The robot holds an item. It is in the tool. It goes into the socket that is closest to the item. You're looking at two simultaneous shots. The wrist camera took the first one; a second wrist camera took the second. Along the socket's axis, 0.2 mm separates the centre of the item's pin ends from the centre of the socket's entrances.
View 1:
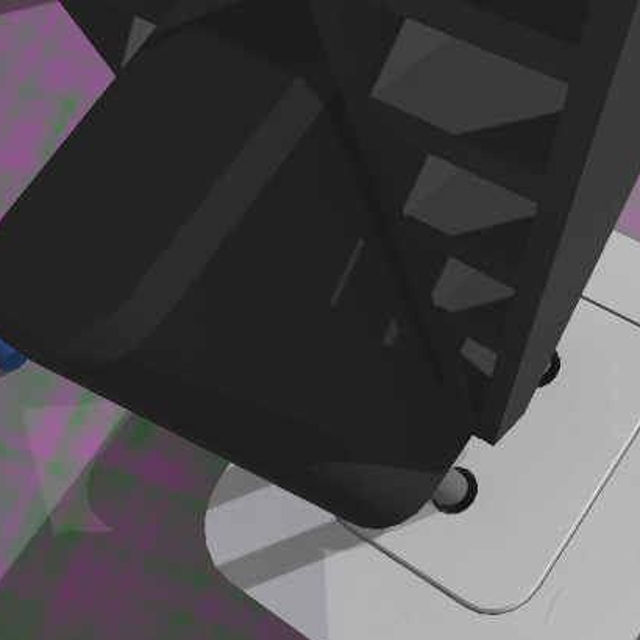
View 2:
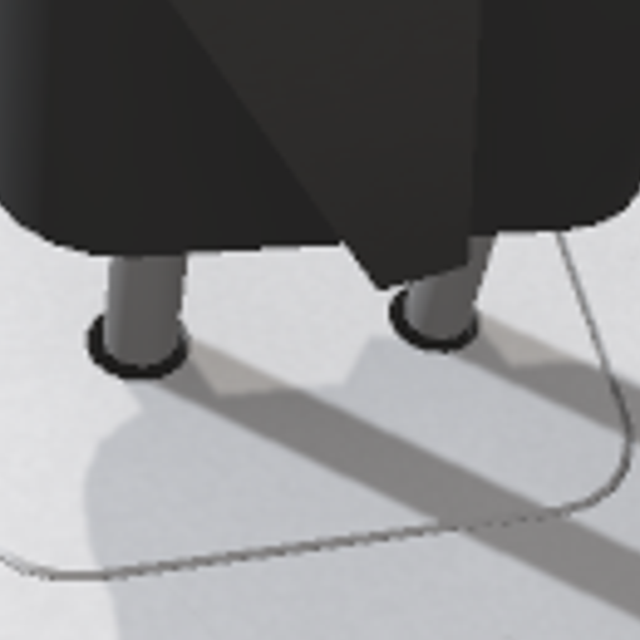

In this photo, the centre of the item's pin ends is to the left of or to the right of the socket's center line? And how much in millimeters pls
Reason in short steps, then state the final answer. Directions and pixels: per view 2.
Tip at (293, 329), socket at (292, 328)
Gap along the axis ≈ 0.2 mm
Pushed straight in, it lands at (293, 331)
Its miss has a component of 1.2 px right
Scale that way ≈ 15.91 px/mm
Offset = 1.2 / 15.91 = 0.1 mm
Answer: 0.1 mm right
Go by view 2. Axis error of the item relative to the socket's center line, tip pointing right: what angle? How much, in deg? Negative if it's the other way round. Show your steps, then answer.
Tip at (293, 329)
10 mm back along its center line: (314, 229)
If it were straight, that would be at (314, 229)
The difference has a component of 0.2 px right
At about 16.95 px/mm, that's 0.2 / 16.95 = 0.0 mm
Its tail end leans asin(0.0 / 10) = 0° that way
Answer: 0
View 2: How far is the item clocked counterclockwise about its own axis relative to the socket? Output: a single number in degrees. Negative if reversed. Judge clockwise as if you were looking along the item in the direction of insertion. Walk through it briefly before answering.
Across its tip, its midline runs from (104, 345) to (466, 315)
Matched to the socket, that would run from (104, 345) to (466, 315)
So it's rolled about 0°
Answer: 0
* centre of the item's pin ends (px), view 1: (494, 426)
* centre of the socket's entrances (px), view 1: (496, 427)
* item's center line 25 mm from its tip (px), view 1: (411, 343)
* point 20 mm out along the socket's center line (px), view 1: (433, 364)
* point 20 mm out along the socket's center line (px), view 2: (337, 115)
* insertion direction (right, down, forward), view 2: [-0.32, 0.64, 0.70]
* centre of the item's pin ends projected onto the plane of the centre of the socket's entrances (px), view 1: (494, 426)
